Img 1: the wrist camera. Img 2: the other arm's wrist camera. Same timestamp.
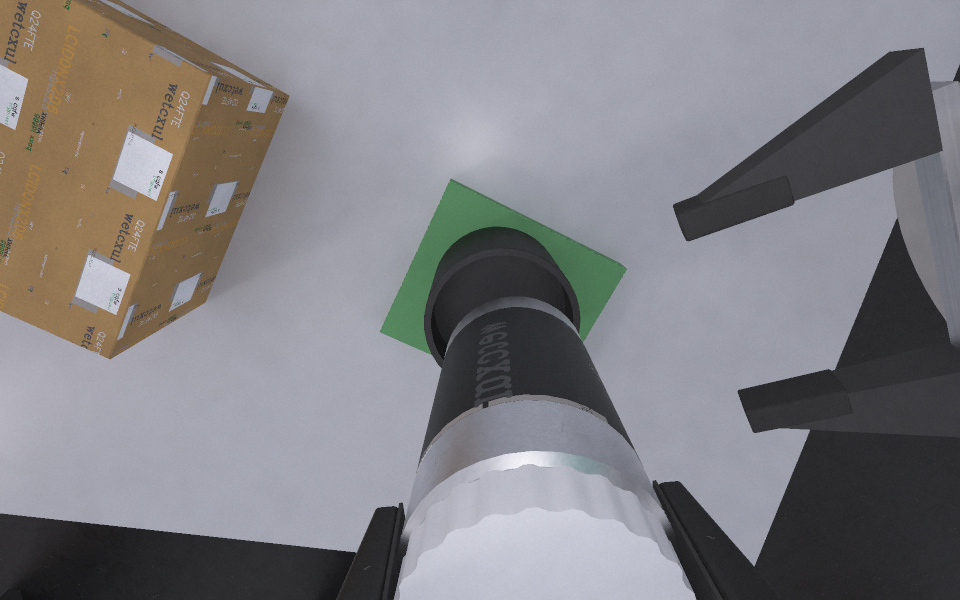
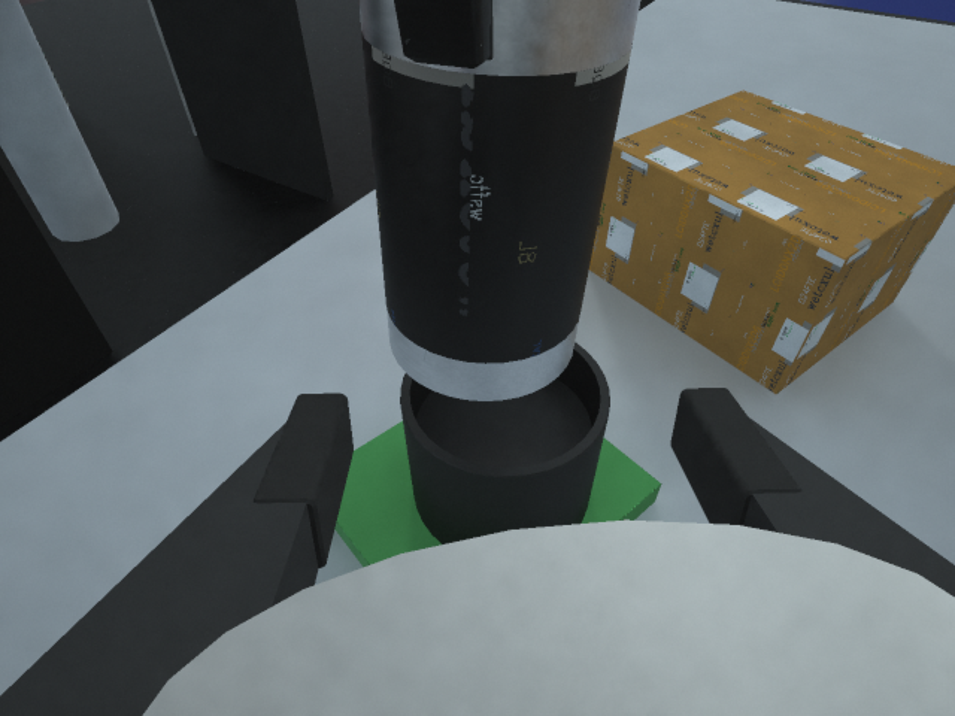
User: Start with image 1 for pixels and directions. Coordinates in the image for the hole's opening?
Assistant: [502, 324]
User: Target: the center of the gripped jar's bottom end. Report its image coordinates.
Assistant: [514, 361]
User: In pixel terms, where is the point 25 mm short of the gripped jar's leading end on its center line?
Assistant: [517, 387]
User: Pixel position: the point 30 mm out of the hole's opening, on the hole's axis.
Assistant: [506, 350]
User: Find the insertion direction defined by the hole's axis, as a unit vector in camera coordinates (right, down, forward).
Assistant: [-0.01, -0.30, 0.95]
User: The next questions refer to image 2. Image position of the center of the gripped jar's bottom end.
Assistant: [481, 338]
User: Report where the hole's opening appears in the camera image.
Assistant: [504, 388]
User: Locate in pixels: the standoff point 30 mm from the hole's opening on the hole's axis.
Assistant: [507, 325]
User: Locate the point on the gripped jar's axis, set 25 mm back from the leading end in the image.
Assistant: [485, 274]
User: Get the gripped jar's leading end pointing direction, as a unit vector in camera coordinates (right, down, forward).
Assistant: [-0.04, 0.73, 0.69]
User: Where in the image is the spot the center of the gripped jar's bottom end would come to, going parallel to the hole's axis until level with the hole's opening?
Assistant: [481, 390]
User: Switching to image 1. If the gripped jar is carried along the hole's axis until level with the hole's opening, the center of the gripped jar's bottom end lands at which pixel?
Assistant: [510, 338]
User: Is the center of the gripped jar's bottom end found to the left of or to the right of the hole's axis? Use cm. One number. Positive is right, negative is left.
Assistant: 0.26
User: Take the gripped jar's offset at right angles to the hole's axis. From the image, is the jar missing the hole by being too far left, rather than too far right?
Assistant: No
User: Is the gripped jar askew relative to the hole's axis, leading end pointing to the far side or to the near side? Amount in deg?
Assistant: far side, 2 degrees
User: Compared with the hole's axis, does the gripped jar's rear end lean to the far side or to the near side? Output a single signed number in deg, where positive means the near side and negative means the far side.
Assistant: 2
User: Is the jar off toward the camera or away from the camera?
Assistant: away from the camera
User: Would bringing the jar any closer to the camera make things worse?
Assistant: No
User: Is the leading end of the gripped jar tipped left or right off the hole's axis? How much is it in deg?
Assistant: right, 2 degrees
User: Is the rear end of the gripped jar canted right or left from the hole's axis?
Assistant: left
